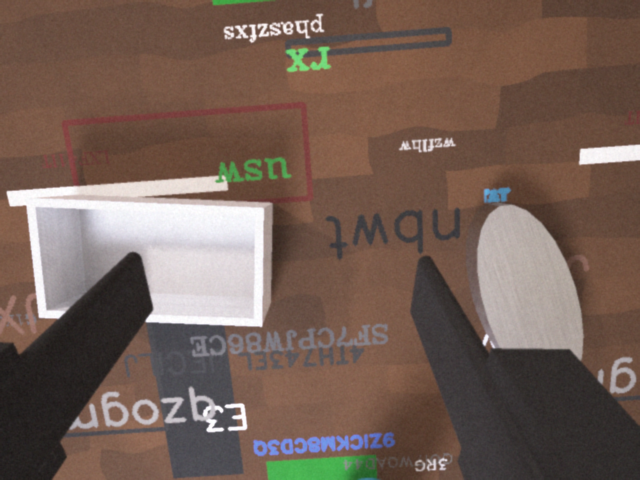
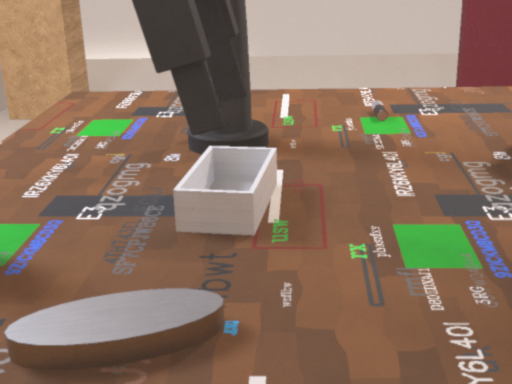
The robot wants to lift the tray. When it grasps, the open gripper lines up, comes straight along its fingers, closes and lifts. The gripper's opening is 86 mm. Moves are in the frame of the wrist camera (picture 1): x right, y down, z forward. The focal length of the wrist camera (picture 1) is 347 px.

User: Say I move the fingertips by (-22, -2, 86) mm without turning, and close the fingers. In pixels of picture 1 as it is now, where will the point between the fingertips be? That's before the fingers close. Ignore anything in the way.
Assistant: (259, 261)

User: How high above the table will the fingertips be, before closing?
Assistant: 16 mm

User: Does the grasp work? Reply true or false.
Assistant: true
